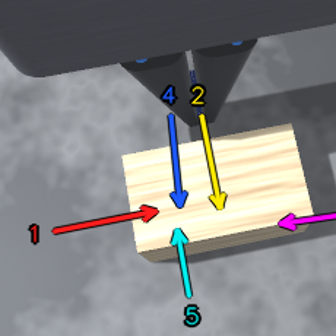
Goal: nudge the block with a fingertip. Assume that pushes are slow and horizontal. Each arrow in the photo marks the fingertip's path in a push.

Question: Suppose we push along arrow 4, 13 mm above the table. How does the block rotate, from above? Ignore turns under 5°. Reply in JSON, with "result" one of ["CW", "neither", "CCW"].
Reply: {"result": "CCW"}
